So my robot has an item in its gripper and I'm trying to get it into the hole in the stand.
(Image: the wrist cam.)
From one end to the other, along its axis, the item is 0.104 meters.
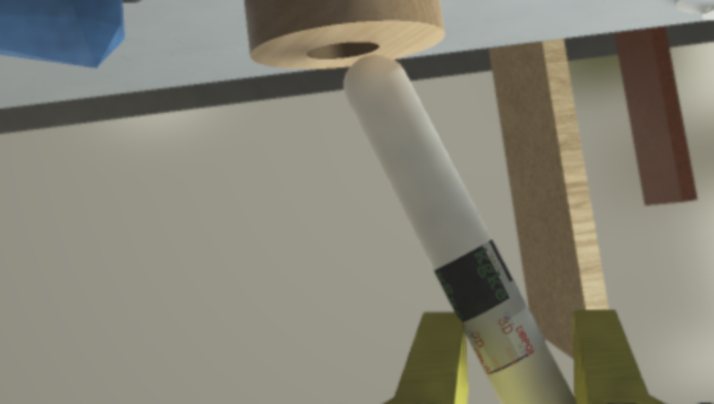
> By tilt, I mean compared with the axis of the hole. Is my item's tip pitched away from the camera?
Yes.
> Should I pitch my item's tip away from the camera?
No.
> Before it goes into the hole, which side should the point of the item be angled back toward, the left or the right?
It should be angled back toward the right.
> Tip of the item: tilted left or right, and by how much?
Left by 19.1°
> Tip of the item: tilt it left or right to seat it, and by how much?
Right by 19.1°
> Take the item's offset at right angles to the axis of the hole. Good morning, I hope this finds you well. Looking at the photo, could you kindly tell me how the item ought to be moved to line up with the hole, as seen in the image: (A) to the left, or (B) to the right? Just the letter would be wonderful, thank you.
A
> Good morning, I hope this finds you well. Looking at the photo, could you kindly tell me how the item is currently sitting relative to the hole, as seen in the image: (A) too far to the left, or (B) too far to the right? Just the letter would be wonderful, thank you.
B
